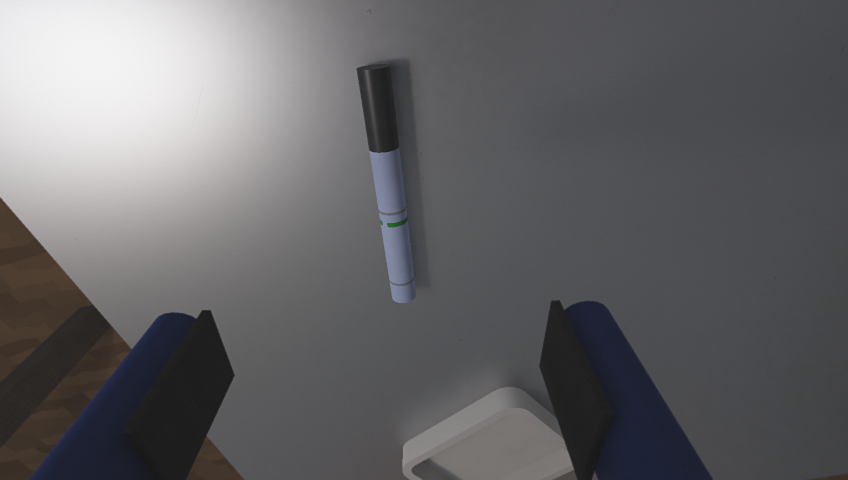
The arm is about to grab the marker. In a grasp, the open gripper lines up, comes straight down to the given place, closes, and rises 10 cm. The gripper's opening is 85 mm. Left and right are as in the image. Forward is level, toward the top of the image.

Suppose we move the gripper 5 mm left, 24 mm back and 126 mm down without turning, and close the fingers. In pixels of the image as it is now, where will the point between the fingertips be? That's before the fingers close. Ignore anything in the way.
(391, 207)

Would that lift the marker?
No

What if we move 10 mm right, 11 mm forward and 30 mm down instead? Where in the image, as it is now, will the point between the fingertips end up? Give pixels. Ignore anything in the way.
(419, 245)

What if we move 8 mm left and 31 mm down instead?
(365, 271)

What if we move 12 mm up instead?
(381, 373)
